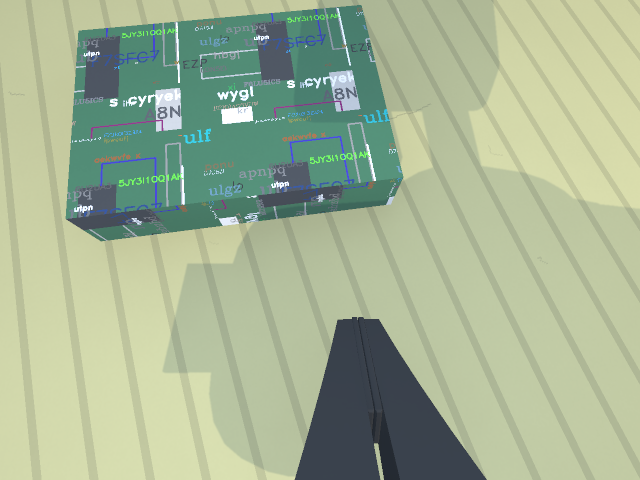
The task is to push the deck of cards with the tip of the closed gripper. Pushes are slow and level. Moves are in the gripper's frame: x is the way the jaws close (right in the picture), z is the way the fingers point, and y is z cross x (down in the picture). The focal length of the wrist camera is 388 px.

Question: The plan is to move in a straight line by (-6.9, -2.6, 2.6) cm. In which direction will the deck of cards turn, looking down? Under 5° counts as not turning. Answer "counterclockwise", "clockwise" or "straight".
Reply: clockwise

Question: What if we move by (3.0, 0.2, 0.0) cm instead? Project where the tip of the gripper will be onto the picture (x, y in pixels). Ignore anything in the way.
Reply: (470, 336)
